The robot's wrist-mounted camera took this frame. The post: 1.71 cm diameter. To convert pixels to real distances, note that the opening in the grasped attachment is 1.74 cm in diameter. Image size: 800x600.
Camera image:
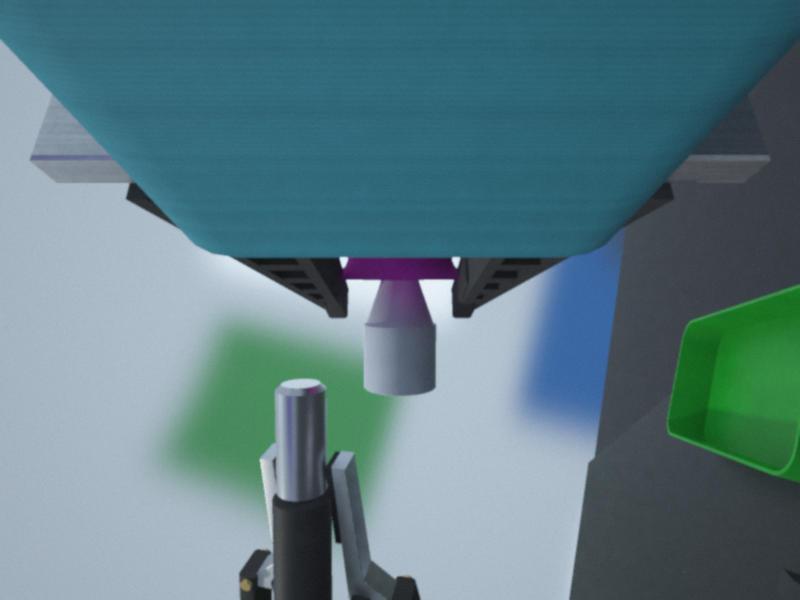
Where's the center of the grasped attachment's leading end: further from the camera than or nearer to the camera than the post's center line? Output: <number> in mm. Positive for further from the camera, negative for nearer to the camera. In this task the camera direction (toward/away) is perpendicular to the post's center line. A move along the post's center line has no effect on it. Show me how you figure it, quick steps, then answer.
Leading end at (400, 386), post at (300, 383)
Gap along the axis ≈ 0.9 mm
Pushed straight on, it lands at (400, 389)
Its miss has a component of 8.8 px nearer to the camera
Scale that way ≈ 0.75 px/mm
Offset = 8.8 / 0.75 = 11.7 mm
Final answer: -11.7

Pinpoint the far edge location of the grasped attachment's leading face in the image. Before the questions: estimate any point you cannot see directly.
(396, 378)

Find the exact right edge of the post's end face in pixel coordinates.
(320, 382)

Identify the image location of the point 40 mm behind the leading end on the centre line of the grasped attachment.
(399, 262)

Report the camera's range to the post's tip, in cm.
15.7 cm

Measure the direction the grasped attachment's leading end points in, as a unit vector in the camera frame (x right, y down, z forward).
[0.00, 1.00, 0.06]

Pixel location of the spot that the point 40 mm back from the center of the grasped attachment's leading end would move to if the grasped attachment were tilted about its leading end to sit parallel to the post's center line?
(400, 262)
